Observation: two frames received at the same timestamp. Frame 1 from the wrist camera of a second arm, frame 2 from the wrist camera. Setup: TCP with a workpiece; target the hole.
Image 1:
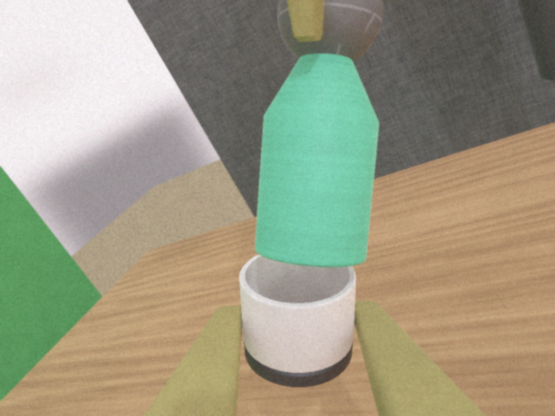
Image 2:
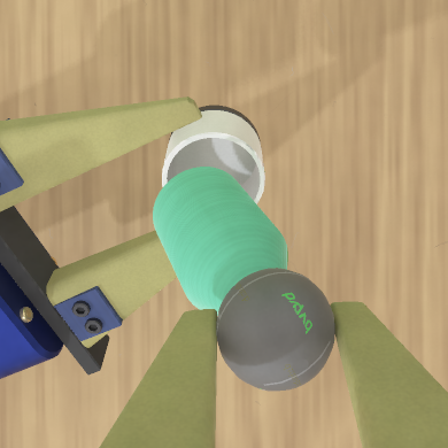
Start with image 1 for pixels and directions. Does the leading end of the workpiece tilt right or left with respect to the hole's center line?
Left

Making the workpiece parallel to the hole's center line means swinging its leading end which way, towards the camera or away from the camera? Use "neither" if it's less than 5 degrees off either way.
Away

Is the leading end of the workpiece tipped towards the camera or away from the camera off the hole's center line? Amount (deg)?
Towards, 18 degrees

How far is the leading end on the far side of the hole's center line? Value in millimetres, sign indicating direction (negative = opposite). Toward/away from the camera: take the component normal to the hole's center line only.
-6

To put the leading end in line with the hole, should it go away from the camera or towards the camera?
Away
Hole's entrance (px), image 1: (297, 272)
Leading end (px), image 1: (309, 254)
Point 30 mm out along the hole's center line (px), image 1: (296, 163)
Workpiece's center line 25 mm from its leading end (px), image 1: (318, 151)
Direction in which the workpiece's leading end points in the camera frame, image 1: [-0.07, 0.99, 0.10]
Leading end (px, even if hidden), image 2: (199, 210)
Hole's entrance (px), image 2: (213, 180)
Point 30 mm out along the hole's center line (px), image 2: (211, 233)
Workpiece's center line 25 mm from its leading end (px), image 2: (226, 252)
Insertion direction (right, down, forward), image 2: [-0.04, -0.42, 0.90]
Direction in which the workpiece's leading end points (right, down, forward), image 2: [-0.35, -0.37, 0.86]
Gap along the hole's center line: 9 mm
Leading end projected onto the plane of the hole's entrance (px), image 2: (200, 196)
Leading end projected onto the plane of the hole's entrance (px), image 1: (309, 284)
